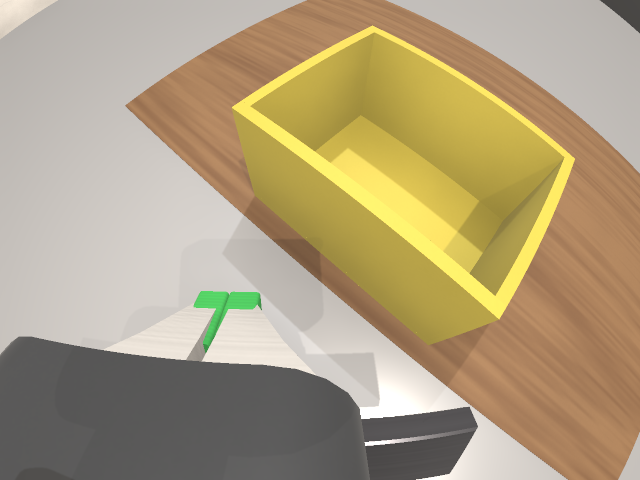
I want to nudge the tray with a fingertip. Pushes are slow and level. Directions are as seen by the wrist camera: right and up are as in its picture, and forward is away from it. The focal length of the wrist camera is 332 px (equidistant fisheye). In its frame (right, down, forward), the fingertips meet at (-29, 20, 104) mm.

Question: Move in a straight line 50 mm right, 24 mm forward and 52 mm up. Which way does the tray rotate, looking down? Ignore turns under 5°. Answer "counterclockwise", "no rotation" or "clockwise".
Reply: clockwise

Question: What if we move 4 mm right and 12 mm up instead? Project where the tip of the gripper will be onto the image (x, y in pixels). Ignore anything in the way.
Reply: (242, 265)
